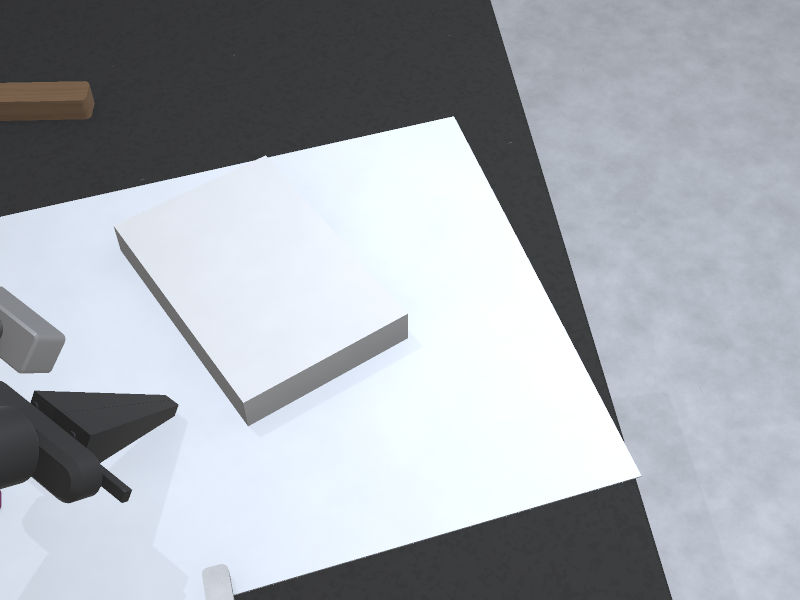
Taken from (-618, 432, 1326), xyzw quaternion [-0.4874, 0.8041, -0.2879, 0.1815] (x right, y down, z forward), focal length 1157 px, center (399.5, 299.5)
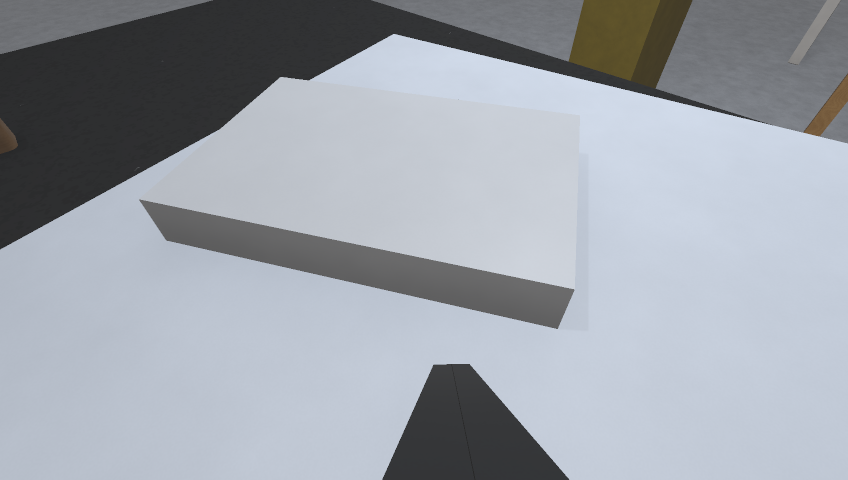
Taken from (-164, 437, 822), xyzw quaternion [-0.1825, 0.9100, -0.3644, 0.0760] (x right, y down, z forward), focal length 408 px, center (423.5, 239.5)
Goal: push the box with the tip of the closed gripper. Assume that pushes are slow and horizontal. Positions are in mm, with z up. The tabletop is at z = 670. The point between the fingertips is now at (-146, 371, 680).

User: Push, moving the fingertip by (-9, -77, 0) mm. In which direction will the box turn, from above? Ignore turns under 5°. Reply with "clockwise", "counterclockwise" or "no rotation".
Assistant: counterclockwise
